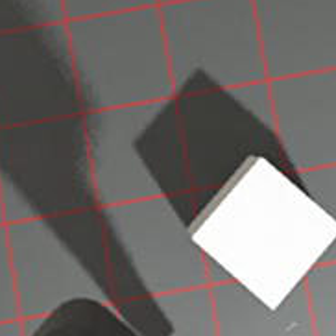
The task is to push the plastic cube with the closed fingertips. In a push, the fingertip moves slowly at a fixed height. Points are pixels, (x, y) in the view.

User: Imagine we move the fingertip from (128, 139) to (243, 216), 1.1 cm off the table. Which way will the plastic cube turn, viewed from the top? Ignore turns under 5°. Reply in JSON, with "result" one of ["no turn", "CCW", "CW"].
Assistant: {"result": "no turn"}
